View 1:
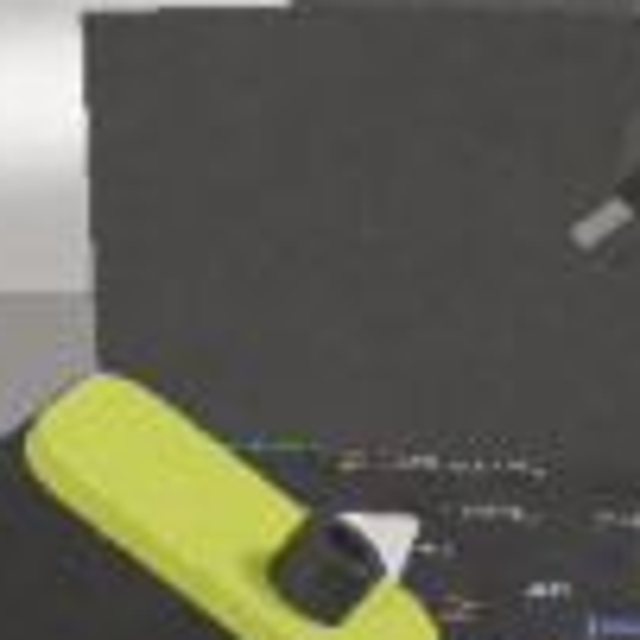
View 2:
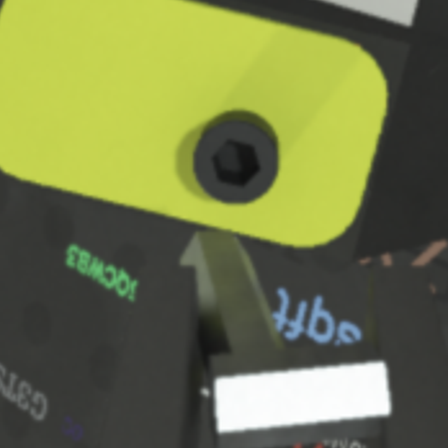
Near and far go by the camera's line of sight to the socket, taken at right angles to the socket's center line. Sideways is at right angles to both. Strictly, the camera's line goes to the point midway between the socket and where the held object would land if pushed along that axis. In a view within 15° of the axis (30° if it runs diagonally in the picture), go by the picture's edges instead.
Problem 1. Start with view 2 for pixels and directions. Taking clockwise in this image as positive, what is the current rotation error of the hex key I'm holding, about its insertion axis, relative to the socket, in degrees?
-14.3°
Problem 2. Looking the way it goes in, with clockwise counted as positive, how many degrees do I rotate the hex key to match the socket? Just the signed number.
+14.3
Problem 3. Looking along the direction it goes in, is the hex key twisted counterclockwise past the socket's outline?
Yes.
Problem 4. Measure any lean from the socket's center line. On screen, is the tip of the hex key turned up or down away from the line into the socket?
up
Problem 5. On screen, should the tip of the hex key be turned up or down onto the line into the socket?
down
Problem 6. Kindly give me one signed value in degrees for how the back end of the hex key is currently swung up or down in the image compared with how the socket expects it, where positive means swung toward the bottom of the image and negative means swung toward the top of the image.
+5.3°
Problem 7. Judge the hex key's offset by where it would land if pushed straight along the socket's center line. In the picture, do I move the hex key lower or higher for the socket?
Move it lower in the picture.
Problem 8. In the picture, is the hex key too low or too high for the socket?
It's too high in the picture.
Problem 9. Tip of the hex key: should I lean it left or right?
Right.
